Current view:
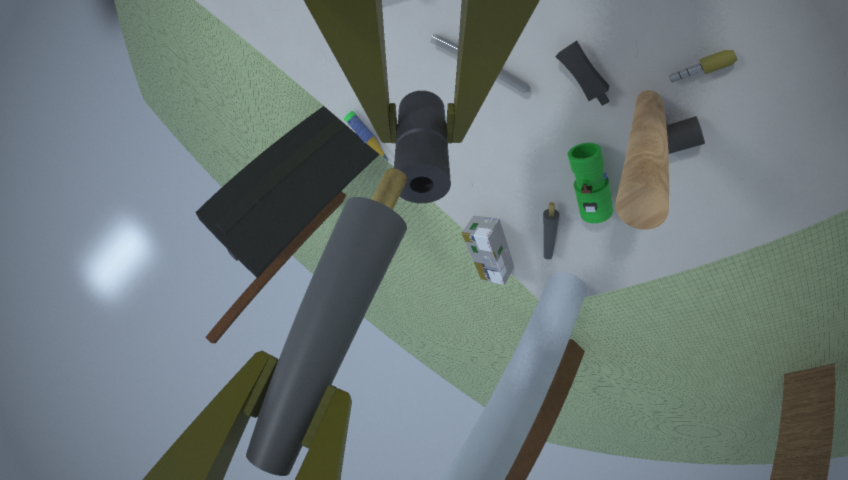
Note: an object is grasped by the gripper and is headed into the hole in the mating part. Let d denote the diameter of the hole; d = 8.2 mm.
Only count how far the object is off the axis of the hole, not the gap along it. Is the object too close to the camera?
Yes.
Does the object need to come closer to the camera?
No.
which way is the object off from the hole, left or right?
left
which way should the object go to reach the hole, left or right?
right
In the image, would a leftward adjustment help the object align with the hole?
No
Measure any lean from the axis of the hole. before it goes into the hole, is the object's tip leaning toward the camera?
yes
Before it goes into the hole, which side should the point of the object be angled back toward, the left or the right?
It should be angled back toward the left.
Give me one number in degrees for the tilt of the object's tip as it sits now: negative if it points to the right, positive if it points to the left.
-19.9°
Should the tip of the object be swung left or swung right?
It should be swung left.
